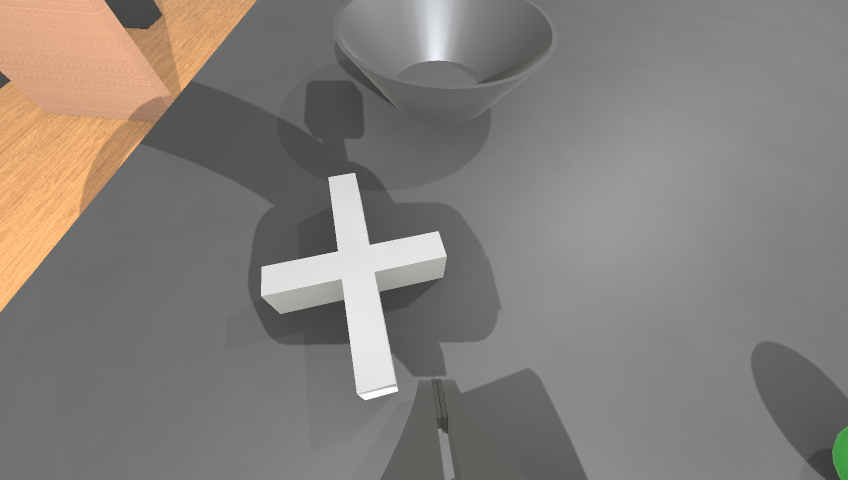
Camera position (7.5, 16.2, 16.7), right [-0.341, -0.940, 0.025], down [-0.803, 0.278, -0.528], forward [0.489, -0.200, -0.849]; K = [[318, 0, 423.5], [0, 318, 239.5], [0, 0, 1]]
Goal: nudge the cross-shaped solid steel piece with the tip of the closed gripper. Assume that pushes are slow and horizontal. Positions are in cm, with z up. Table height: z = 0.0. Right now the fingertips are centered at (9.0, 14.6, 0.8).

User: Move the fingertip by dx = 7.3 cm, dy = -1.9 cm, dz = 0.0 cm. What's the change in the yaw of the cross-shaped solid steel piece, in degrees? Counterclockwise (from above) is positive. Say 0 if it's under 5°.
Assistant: 22

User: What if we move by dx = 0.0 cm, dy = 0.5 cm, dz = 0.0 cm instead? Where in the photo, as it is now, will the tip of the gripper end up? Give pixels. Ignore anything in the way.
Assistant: (425, 389)

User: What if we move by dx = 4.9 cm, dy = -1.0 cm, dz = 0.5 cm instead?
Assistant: (419, 281)

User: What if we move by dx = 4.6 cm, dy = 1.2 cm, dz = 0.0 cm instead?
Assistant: (382, 304)

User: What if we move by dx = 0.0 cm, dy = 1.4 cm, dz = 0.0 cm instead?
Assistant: (406, 397)
